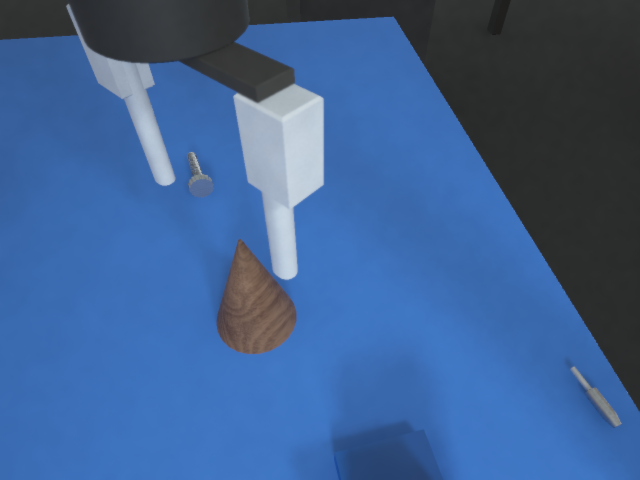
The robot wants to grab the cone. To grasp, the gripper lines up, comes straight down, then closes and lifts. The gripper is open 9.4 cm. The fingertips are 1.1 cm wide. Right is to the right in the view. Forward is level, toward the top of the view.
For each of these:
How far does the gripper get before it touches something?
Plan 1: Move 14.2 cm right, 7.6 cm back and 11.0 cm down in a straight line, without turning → About 5.7 cm
